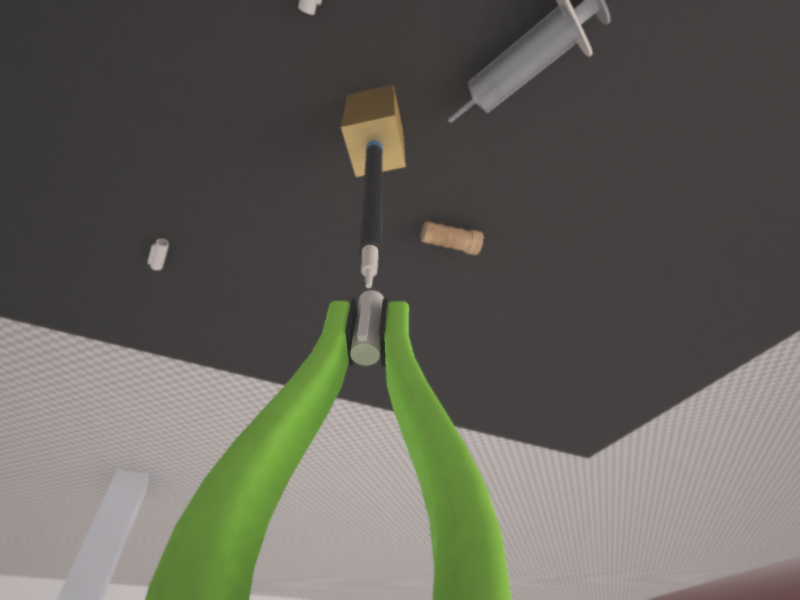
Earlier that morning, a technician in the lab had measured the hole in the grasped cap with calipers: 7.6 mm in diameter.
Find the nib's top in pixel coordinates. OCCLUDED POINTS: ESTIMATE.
(368, 286)
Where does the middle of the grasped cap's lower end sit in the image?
(371, 300)
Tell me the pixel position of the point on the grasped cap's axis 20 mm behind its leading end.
(367, 333)
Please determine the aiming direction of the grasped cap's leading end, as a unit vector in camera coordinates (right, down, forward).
[0.02, -0.59, 0.81]
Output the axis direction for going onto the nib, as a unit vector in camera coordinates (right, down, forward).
[-0.03, -0.69, 0.72]
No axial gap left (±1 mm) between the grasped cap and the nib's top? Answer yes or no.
no
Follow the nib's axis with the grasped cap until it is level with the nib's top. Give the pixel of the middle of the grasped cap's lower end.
(372, 287)
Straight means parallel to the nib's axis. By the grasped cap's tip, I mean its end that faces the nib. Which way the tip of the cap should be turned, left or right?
It should be turned to the left.
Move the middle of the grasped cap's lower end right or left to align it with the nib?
left
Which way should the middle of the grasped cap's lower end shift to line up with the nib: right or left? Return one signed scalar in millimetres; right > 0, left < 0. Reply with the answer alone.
-1.5
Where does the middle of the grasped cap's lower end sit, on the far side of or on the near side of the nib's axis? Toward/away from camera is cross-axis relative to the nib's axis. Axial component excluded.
far side
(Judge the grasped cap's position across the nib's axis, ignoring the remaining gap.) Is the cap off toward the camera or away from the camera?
away from the camera
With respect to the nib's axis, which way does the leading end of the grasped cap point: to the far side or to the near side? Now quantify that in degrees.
far side, 7.3°
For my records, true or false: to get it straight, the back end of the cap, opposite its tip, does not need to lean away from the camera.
False
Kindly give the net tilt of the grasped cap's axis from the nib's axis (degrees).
8.0°
